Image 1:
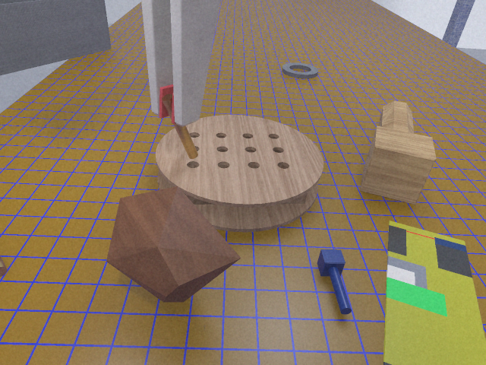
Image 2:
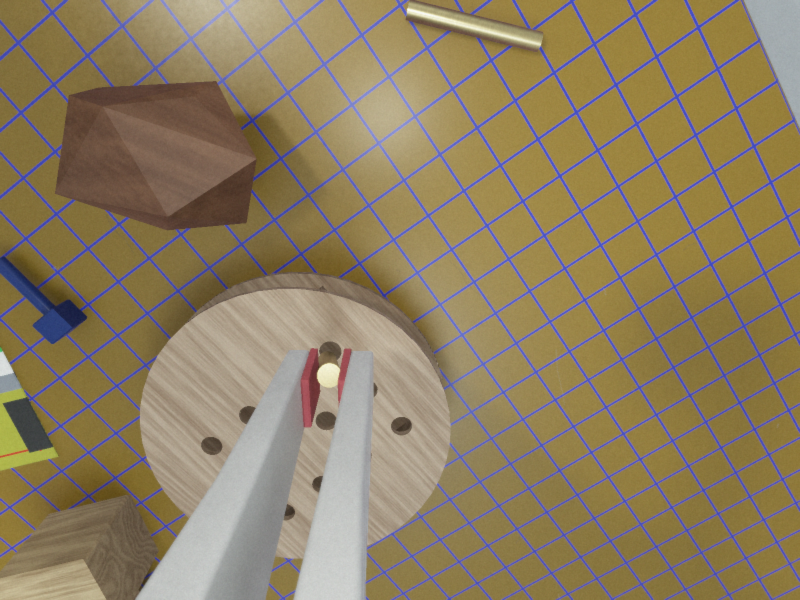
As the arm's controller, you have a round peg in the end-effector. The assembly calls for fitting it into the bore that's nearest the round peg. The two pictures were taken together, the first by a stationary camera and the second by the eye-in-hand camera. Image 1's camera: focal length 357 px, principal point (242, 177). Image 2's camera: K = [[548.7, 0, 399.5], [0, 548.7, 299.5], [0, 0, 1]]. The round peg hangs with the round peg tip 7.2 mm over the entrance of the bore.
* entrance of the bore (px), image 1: (193, 164)
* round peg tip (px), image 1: (193, 155)
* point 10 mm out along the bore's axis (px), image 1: (192, 151)
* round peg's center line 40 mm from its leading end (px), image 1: (170, 105)
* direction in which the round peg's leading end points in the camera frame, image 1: [0.22, 0.66, 0.72]
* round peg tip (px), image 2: (327, 360)
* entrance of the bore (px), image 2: (330, 351)
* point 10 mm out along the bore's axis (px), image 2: (327, 363)
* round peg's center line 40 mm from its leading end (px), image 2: (329, 373)
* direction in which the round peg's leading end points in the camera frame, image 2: [-0.14, 0.02, 0.99]
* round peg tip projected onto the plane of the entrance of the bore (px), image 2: (329, 351)
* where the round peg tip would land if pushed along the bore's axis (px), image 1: (193, 164)
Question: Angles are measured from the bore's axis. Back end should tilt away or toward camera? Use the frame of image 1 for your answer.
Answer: away
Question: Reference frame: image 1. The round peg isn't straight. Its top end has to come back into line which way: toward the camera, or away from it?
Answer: away
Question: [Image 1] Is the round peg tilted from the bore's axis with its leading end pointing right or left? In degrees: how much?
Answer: right, 18.0°
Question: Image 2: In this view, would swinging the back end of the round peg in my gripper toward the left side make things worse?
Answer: No
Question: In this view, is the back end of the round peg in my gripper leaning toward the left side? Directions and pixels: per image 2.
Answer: No
